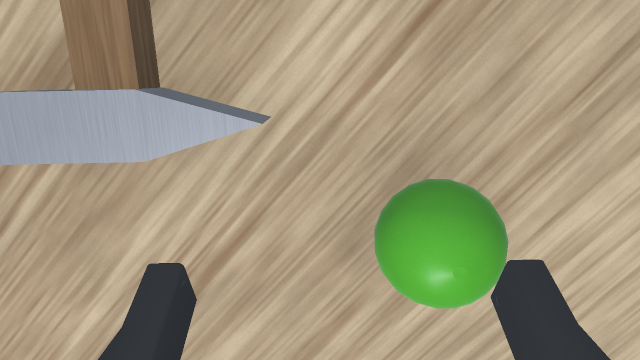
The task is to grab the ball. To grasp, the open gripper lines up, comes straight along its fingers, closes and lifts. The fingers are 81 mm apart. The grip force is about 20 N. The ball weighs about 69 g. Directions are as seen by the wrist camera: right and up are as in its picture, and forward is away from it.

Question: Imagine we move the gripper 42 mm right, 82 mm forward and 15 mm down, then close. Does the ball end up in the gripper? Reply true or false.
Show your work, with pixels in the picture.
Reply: Open fingertips: (335, 268) and (505, 267)
Their height above the table: 34 mm
Way in: clear.
The fingers overlap it by 22 mm from their tips.
Width at the pads: 56 mm
Once gripped, the pads press on it about 20° from head-on.
Weight: about 69 g
Center of mass: (437, 241)
The pads can hold that.
Answer: true

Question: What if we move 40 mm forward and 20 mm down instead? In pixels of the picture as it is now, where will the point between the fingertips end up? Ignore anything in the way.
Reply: (337, 306)

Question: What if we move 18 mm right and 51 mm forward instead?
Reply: (381, 247)

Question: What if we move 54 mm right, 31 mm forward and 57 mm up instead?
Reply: (494, 91)

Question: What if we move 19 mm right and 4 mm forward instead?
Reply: (410, 276)
